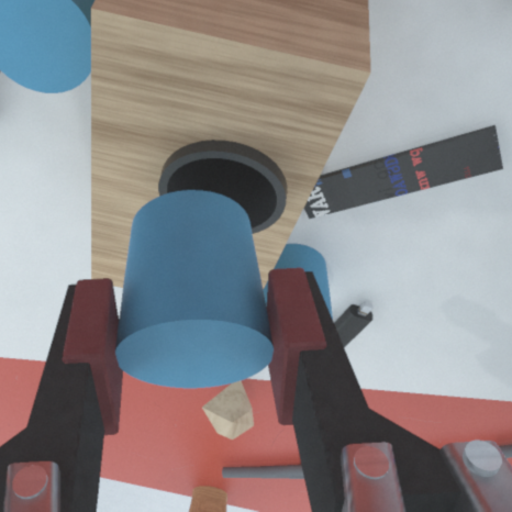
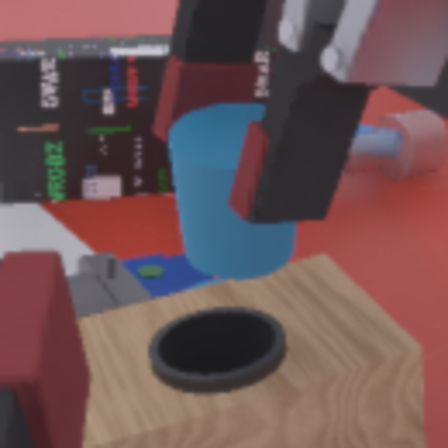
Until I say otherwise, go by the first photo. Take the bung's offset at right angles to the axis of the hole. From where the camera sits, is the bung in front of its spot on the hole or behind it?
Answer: in front

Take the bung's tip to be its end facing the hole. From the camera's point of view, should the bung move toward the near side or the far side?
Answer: Toward the far side.

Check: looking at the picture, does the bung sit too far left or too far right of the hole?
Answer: Too far left

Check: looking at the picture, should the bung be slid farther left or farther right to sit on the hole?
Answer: Farther right

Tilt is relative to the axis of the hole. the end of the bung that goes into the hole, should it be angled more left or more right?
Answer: right

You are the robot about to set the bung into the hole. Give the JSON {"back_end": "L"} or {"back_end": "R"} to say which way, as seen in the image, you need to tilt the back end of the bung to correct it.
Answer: {"back_end": "L"}

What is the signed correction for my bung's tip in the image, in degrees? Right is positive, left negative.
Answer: 11°
